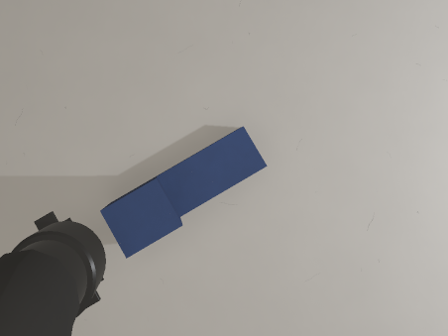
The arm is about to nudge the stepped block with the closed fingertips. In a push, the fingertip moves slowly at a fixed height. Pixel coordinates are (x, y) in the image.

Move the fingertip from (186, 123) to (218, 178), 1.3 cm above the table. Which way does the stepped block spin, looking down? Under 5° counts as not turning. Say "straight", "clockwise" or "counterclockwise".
clockwise
